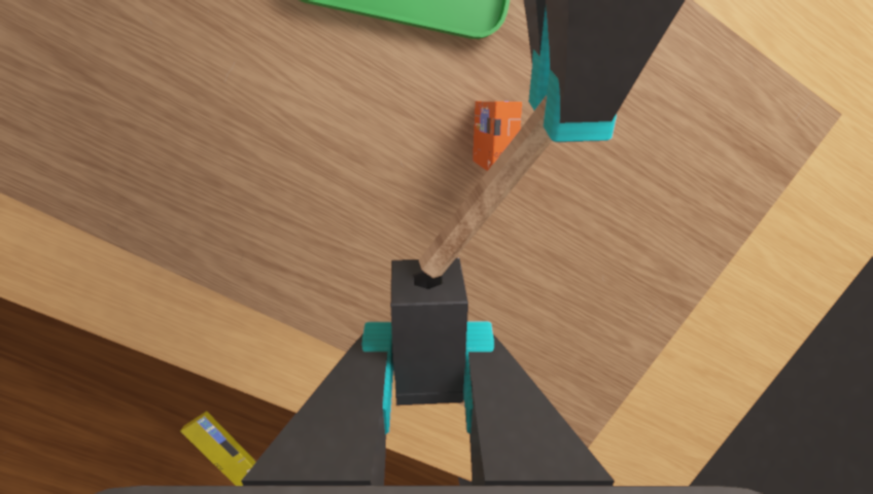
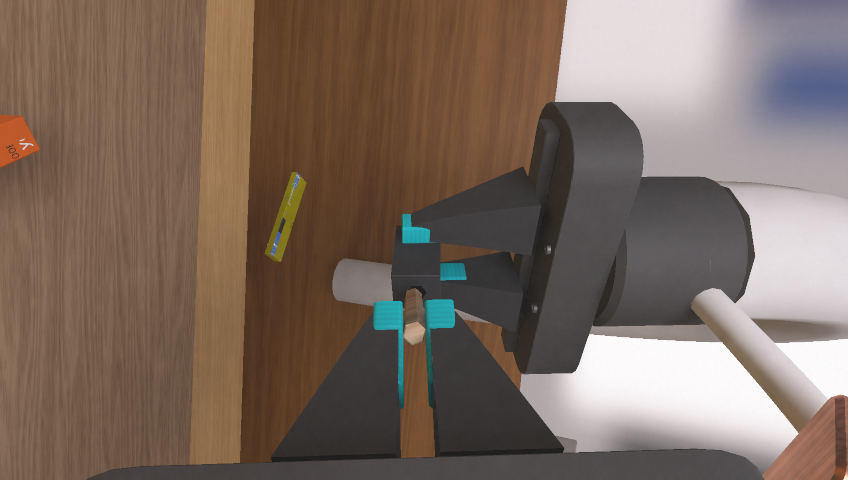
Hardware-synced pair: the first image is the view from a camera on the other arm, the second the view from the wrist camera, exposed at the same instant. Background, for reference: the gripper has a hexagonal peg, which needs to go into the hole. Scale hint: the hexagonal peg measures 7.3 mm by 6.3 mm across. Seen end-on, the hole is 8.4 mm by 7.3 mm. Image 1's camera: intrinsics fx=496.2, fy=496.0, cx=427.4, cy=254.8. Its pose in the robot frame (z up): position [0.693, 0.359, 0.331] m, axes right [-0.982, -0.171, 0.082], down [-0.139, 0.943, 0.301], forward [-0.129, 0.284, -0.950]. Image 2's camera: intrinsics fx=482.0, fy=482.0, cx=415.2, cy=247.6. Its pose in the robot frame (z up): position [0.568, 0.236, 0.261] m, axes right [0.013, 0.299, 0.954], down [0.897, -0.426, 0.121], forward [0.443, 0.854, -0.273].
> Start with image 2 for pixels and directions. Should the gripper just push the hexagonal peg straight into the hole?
Not yet. Tilt the hexagonal peg's rear end 33.0 degrees away from the camera, pivoting on its tip. Turn it 15.0 degrees clockwise, as seen from its rear end. Shift the hexagonal peg 1.3 mm right. Then slide it straight in.
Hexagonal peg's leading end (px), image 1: (429, 268)
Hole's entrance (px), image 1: (427, 279)
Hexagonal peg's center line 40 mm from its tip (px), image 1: (525, 148)
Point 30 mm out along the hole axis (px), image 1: (427, 173)
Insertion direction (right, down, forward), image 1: [0.00, 0.84, 0.54]
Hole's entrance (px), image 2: (416, 292)
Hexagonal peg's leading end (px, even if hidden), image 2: (413, 296)
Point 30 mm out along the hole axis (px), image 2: (413, 347)
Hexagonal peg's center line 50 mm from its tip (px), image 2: (414, 323)
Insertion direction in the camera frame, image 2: [0.03, -0.61, 0.80]
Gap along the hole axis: 2.5 mm
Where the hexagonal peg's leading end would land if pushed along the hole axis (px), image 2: (413, 292)
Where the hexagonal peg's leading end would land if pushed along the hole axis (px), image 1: (429, 276)
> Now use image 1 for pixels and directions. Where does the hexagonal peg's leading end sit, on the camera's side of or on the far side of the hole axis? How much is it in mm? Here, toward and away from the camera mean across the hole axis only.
Far side, 1.2 mm
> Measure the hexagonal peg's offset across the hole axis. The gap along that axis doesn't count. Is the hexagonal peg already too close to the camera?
No
